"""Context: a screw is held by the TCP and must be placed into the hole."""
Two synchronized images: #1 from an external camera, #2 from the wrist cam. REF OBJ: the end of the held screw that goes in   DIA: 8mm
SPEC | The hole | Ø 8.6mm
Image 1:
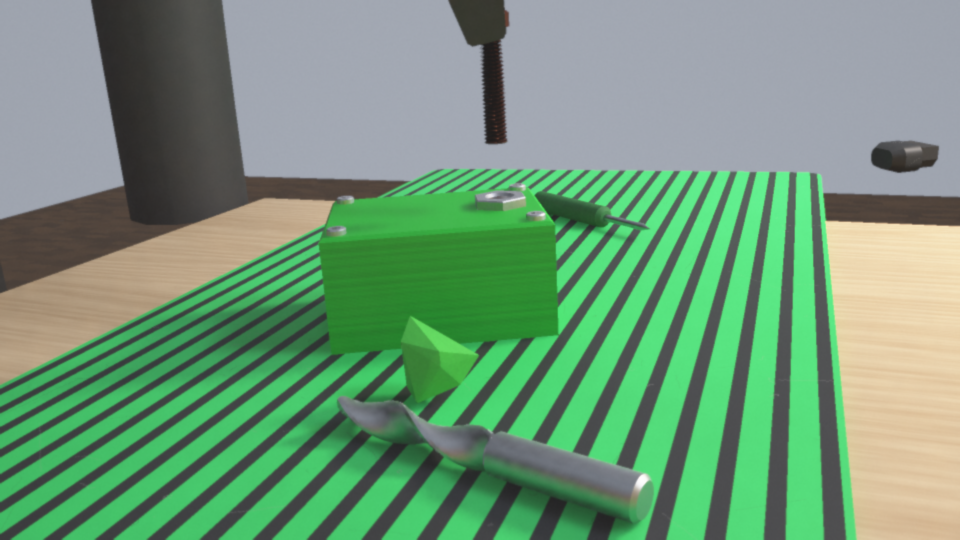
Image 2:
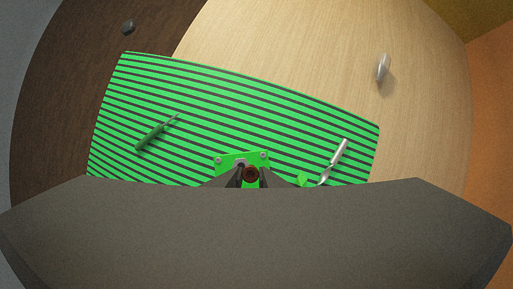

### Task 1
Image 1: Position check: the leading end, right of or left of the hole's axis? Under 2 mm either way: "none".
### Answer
none
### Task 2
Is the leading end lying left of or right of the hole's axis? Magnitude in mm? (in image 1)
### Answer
left, 0.3 mm
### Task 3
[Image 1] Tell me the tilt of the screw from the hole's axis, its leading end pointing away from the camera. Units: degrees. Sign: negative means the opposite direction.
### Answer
0
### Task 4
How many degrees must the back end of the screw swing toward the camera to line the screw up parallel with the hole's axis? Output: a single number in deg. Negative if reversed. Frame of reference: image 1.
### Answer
0
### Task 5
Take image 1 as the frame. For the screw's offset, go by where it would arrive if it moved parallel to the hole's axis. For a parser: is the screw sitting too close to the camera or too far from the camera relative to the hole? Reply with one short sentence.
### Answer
It is too close to the camera.
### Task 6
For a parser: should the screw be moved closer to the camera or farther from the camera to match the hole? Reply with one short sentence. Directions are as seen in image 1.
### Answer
It should be moved farther from the camera.
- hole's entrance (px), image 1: (499, 195)
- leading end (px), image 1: (496, 142)
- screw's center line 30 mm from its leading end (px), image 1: (491, 51)
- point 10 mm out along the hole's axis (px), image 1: (498, 168)
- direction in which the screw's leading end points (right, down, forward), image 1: [0.06, 0.95, 0.30]
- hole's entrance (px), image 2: (241, 166)
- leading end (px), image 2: (251, 168)
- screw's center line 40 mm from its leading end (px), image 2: (250, 174)
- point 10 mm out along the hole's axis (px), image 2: (240, 167)
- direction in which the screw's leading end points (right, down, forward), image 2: [-0.01, 0.04, 1.00]
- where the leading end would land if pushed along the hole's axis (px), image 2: (251, 166)
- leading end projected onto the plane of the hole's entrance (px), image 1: (499, 202)
